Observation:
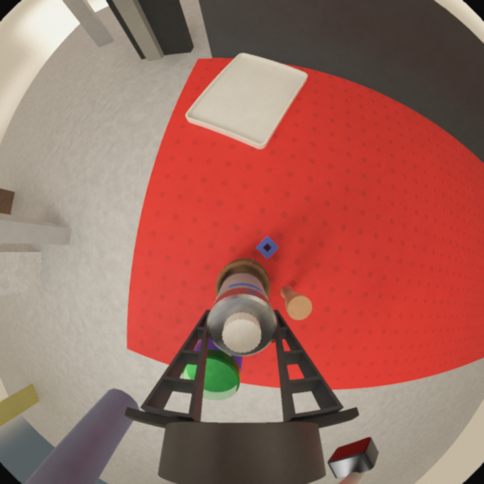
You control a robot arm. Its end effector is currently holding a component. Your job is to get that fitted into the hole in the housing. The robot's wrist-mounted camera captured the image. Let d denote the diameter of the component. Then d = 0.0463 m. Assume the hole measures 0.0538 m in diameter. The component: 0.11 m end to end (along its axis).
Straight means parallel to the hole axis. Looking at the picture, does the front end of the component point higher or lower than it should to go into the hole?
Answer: higher
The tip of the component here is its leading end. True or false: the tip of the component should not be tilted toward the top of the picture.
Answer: True
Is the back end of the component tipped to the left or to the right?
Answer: right
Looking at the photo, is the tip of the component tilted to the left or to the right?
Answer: To the left.
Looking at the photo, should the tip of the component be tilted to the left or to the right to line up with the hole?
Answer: To the right.
